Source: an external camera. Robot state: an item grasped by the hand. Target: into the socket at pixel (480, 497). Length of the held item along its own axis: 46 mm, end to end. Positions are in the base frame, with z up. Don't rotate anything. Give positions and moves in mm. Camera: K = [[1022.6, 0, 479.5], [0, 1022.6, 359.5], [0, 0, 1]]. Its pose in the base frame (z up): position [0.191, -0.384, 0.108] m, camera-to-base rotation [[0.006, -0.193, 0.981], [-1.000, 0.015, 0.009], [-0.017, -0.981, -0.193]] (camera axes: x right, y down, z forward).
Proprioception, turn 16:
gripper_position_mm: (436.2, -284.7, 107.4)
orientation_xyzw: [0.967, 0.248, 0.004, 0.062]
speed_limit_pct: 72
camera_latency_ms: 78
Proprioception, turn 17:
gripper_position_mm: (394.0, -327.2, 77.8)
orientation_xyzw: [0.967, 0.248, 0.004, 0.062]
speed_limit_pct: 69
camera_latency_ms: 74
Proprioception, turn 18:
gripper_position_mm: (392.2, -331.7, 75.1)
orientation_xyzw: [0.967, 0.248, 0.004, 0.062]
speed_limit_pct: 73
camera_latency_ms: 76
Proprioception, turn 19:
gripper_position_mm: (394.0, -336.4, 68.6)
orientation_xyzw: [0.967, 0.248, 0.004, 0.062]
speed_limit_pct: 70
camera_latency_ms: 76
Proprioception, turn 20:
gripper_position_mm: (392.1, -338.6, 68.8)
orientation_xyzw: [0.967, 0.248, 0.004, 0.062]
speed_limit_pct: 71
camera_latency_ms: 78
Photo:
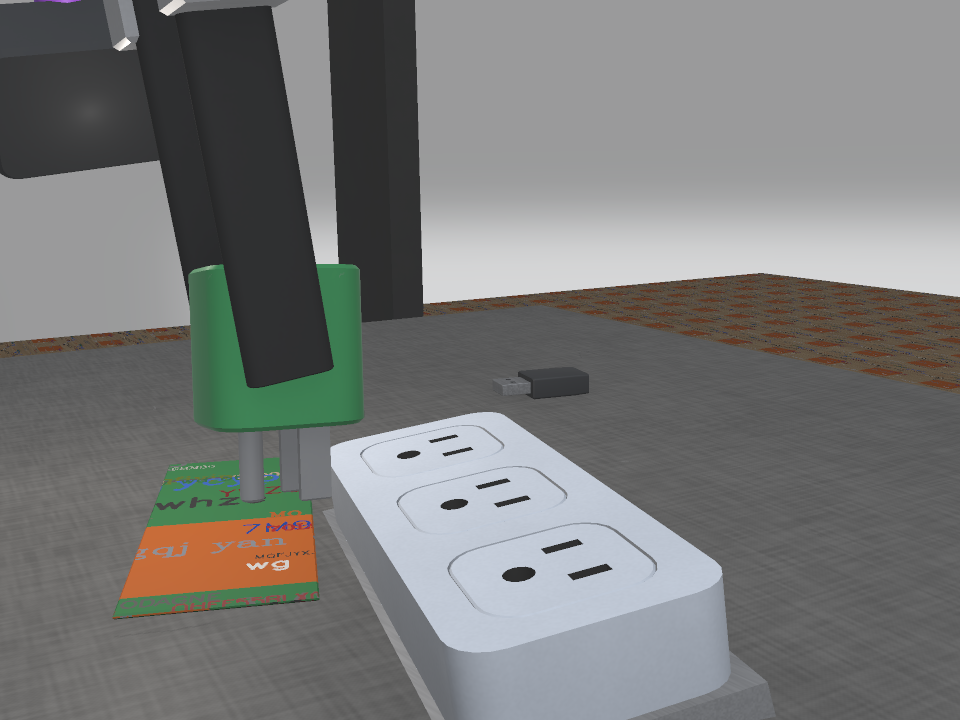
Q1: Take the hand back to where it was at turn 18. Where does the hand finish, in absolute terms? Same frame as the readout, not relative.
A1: (392.2, -331.7, 75.1)
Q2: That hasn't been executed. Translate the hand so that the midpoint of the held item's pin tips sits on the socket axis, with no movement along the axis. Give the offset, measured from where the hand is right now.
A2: (12.7, -38.8, 5.1)
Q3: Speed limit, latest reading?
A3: 71%
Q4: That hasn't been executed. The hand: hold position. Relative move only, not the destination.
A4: (0.0, 0.0, 0.0)
